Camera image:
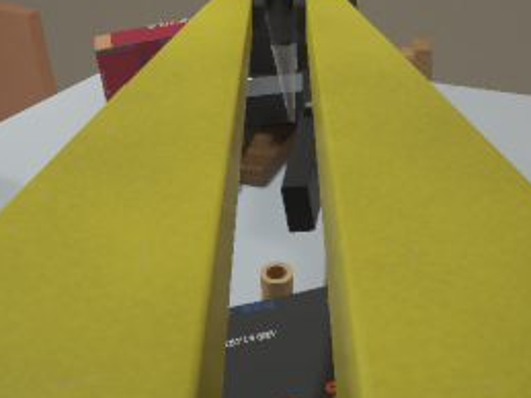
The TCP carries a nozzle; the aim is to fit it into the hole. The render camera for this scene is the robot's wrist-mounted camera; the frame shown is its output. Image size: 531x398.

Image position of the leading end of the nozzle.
(291, 120)
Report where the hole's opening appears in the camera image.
(276, 272)
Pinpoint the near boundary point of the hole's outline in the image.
(276, 279)
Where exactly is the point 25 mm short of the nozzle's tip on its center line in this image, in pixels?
(281, 20)
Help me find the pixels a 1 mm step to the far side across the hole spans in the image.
2.2
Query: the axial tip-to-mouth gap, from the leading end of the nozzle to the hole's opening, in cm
6.40 cm
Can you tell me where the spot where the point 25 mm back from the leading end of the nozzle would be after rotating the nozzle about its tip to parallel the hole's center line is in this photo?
(288, 20)
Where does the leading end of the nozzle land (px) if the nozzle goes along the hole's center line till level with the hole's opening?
(297, 314)
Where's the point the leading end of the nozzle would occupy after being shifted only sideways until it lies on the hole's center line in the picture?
(267, 86)
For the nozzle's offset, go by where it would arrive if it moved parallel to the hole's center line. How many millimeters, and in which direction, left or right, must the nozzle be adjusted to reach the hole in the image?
5.6 mm, left
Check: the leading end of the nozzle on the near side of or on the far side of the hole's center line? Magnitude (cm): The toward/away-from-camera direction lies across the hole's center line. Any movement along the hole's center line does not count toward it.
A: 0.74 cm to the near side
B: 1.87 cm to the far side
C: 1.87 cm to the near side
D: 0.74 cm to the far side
C
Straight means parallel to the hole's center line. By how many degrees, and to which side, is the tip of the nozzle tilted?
3.7° to the right
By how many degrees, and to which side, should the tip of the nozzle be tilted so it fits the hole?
3.7° to the left
